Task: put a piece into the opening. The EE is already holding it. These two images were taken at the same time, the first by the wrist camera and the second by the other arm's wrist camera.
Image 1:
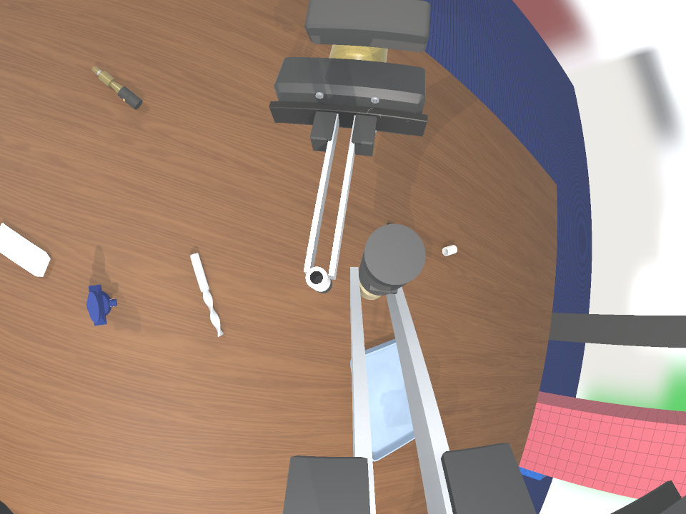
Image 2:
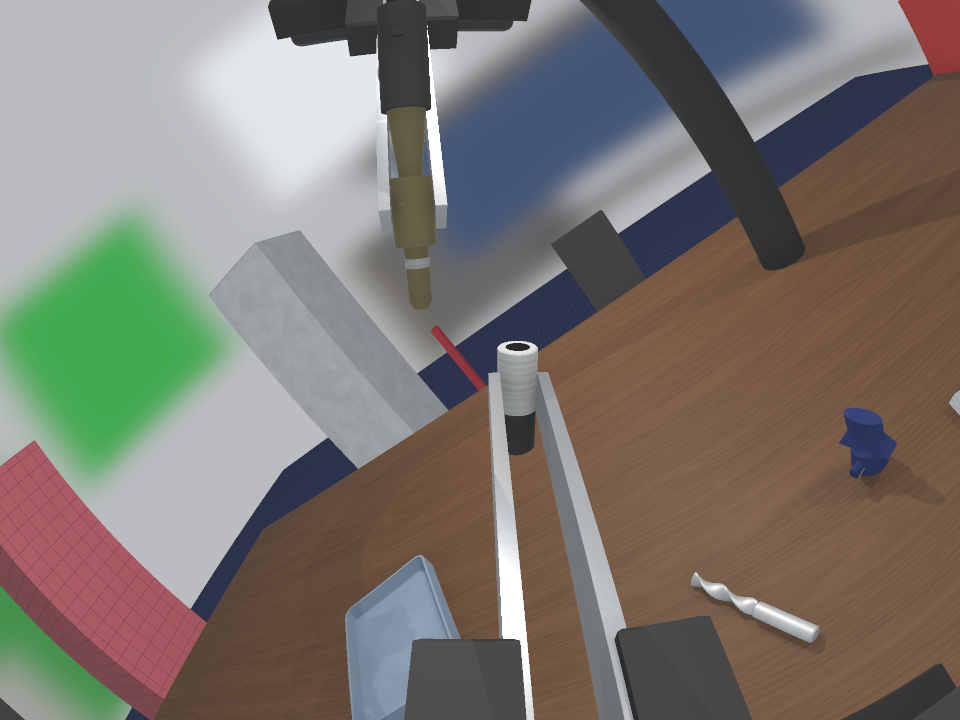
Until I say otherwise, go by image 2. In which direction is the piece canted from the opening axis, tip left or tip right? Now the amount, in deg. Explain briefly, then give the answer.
Tip at [421, 307]
50 mm back along its center line: [406, 121]
If it were straight, that would be at [414, 120]
The difference has a component of 7.8 px left
At about 3.89 px/mm, that's 7.8 / 3.89 = 2.0 mm
Its back end leans asin(2.0 / 50) = 2° that way, so its tip points right
Answer: 2° right

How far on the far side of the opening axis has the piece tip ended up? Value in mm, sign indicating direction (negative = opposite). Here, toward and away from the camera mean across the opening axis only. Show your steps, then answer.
Tip at [421, 307], opening at [517, 346]
Gap along the axis ≈ 10.5 mm
Pushed straight in, it lands at [423, 344]
Its miss has a component of 5.0 px to the far side
Scale that way ≈ 1.18 px/mm
Offset = 5.0 / 1.18 = 4.2 mm
Answer: 4.2
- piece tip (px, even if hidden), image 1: [368, 290]
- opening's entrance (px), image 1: [316, 277]
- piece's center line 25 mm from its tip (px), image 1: [372, 284]
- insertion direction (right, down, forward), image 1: [0.05, 0.19, 0.98]
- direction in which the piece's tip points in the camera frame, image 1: [0.01, 0.19, 0.98]
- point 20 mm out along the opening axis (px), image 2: [518, 273]
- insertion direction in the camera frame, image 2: [0.01, 0.94, 0.35]
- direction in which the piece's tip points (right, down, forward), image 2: [0.05, 0.93, 0.36]
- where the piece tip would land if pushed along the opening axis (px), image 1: [367, 291]
